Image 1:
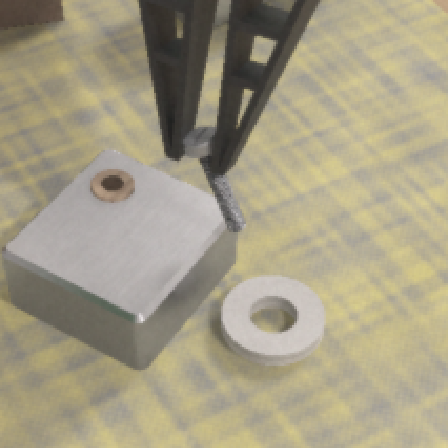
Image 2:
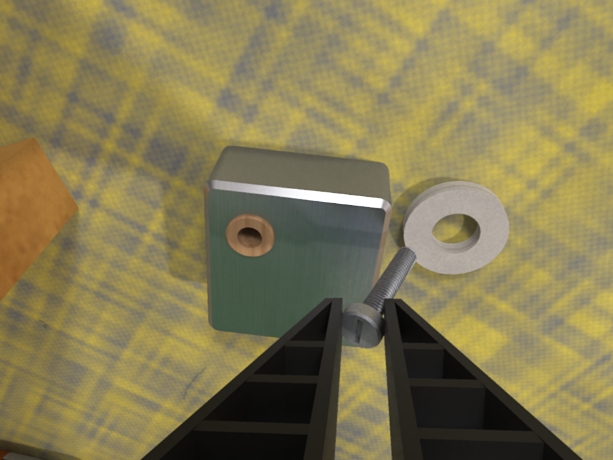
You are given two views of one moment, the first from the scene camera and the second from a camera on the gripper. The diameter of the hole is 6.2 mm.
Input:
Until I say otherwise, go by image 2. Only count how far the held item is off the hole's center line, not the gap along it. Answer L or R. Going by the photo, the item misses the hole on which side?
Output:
R

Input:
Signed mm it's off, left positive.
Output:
-39 mm

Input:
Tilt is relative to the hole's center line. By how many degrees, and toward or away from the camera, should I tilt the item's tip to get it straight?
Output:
3 degrees, away from the camera.

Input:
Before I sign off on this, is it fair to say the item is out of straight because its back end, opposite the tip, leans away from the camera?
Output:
Yes
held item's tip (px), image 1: (237, 227)
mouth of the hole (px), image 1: (112, 183)
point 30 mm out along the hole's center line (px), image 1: (106, 94)
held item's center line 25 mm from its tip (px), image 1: (204, 148)
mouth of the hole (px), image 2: (249, 237)
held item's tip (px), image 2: (407, 254)
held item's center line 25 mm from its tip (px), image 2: (365, 320)
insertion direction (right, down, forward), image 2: [0.08, -0.56, 0.83]
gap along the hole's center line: 3 mm
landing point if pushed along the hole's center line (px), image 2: (406, 248)
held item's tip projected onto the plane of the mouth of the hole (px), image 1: (237, 234)
